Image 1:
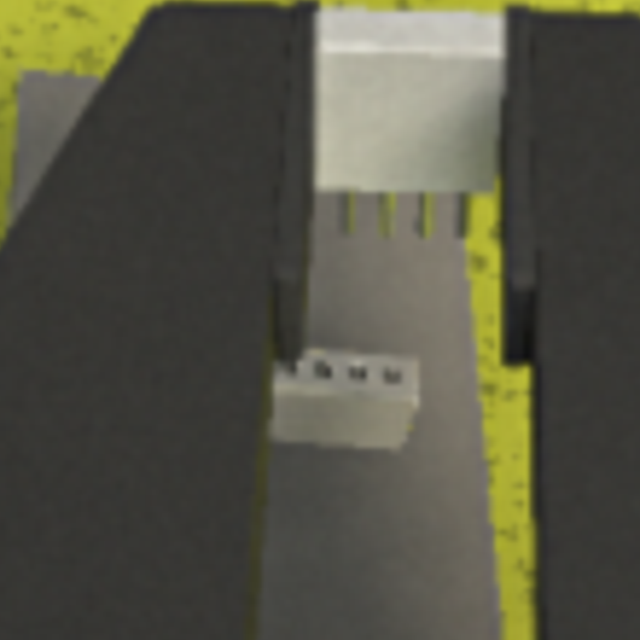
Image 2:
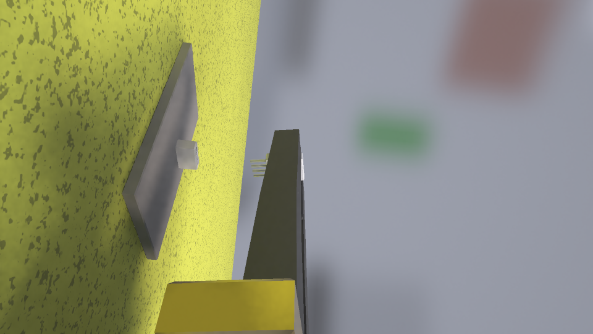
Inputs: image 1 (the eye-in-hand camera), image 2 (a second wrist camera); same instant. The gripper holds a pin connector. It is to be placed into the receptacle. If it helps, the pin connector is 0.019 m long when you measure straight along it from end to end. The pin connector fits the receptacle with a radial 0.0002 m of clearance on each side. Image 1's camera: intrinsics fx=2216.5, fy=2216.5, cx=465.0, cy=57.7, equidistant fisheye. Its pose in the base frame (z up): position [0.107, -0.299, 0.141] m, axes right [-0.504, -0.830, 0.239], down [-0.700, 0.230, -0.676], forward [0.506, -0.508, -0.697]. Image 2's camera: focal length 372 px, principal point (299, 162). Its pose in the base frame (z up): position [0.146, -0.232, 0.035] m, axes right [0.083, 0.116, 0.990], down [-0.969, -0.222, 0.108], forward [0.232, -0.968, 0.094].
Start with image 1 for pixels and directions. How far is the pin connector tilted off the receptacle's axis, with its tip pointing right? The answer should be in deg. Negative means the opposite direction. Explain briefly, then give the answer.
Tip at (405, 232)
10 mm back along its center line: (408, 128)
If it were straight, that would be at (440, 132)
The difference has a component of 32.0 px left
At about 16.03 px/mm, that's 32.0 / 16.03 = 2.0 mm
Its tail end leans asin(2.0 / 10) = 12° that way, so its tip points right
So: 12

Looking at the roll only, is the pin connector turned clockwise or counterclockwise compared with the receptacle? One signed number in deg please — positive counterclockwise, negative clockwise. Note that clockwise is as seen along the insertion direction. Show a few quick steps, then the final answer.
Across its tip, its midline runs from (340, 230) to (470, 233)
Matched to the receptacle, that would run from (340, 234) to (469, 229)
So it's rolled about 5° clockwise
So: -5

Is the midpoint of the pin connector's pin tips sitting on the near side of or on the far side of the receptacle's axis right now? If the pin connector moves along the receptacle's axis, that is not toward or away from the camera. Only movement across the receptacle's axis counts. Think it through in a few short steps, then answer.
Image 1: tip at (405, 232), receptacle at (341, 371)
Image 2: tip at (252, 168), receptacle at (197, 156)
Let g be the gap along the axis, d the offset away from image 1's camera, and s the offset to the right in image 1
s ≈ 1.0 mm
In image 1 it looks 10.0 mm out along the axis: 0.6 g + 0.8 d = 10.0
In image 2 it looks 19.7 mm out along the axis: 0.98 g + 0.15 d + 0.09 s = 19.7
Solving: g = 20.4 mm, d = -2.8 mm
So: Near side
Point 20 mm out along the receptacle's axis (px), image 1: (400, 199)
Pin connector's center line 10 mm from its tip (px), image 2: (279, 167)
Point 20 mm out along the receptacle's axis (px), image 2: (252, 162)
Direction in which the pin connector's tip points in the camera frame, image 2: [-1.00, 0.04, 0.04]
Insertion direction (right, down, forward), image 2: [-0.99, -0.11, -0.09]
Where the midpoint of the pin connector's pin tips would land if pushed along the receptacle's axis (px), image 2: (195, 162)
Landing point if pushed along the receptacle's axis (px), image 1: (344, 404)
